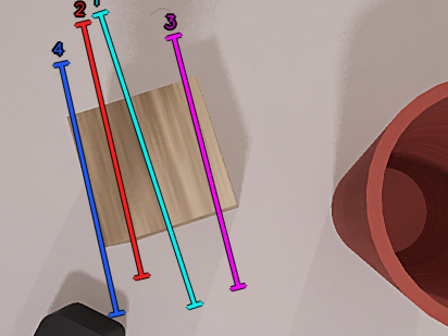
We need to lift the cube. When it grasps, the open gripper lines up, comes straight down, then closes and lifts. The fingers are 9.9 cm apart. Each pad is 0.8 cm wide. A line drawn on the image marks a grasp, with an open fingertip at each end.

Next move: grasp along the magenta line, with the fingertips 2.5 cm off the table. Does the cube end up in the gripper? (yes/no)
yes
